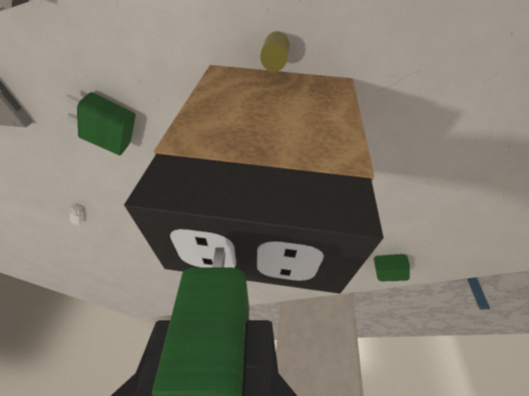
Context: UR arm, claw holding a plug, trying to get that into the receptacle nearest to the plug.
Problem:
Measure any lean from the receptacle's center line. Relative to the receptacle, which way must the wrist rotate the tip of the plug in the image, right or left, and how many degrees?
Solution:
Right, 6 degrees
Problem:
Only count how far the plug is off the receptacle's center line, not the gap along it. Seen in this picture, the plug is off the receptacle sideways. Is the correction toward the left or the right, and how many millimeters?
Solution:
Toward the left, 10 mm
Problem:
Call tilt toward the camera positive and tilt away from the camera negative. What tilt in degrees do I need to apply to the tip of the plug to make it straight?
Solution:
+6°
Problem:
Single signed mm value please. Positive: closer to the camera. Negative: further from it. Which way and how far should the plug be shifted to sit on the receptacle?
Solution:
-6
